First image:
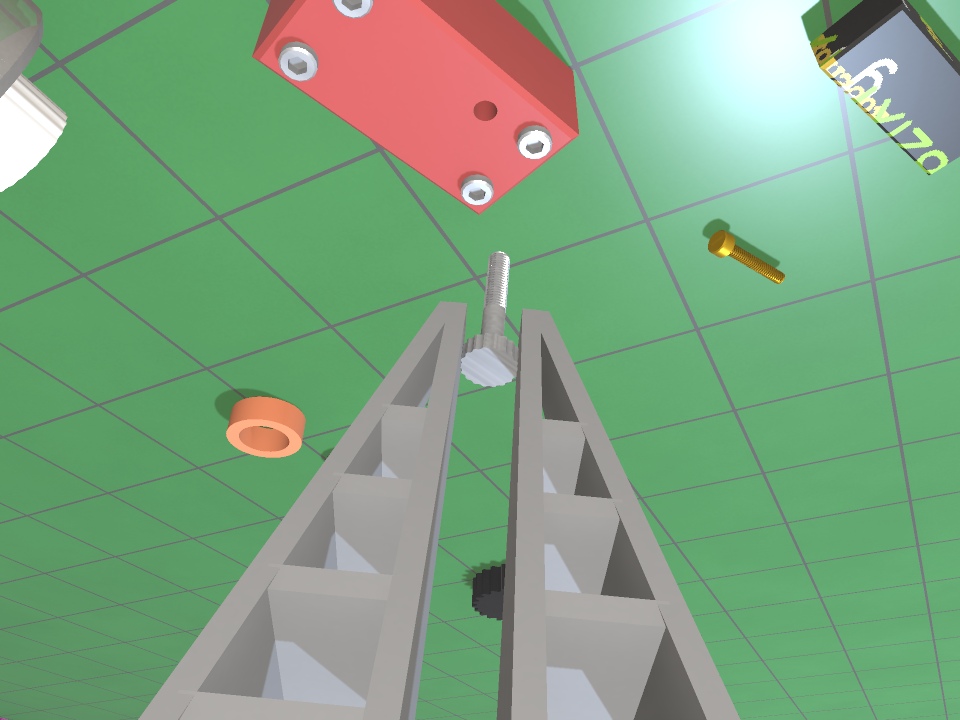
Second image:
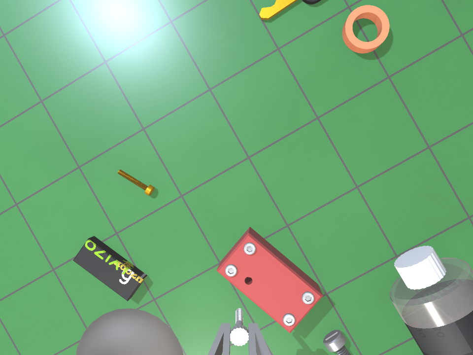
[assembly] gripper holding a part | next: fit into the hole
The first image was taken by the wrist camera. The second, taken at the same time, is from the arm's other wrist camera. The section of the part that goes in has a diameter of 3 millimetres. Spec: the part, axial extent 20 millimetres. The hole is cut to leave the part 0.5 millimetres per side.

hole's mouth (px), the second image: x=248, y=280
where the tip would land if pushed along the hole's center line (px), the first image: x=499, y=101
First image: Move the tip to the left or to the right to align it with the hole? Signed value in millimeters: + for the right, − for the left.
-2.4
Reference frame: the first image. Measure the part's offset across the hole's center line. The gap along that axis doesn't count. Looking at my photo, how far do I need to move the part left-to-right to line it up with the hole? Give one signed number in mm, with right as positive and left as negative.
-2.4 mm
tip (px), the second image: x=239, y=311
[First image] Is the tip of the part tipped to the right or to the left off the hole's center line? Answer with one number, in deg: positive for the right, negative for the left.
4
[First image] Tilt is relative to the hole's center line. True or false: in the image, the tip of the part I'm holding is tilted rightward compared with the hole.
True
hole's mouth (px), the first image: x=485, y=110
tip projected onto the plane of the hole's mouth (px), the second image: x=244, y=284
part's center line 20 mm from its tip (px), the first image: x=489, y=366
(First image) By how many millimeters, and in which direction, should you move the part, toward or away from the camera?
1.9 mm away from the camera
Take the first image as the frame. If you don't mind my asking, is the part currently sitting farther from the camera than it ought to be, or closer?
closer
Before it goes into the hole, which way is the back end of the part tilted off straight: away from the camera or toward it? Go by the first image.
The back end is tilted 5° toward the camera.
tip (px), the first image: x=499, y=258
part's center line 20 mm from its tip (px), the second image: x=239, y=336
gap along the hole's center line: 36.0 mm
